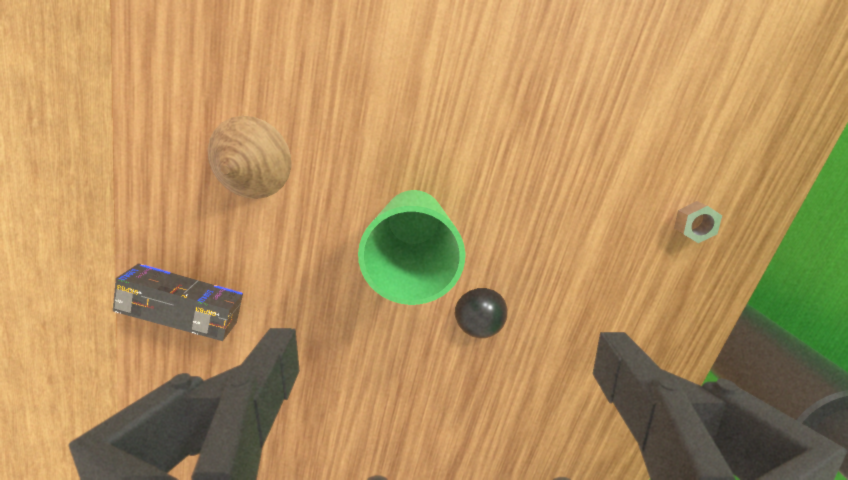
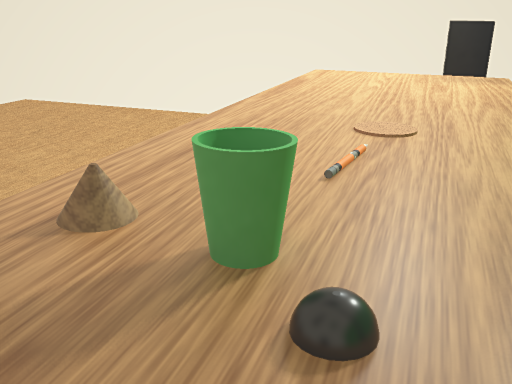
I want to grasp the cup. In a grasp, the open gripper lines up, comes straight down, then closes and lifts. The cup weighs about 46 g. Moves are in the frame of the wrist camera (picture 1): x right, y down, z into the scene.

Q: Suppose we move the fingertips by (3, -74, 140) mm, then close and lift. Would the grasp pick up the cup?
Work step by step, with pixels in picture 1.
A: Open fingertips: (365, 181) and (515, 184)
Their height above the table: 41 mm
Way in: clear.
The fingers overlap it by 37 mm from their tips.
They only catch its edge, so the first finger pushes it aside.
Answer: No.
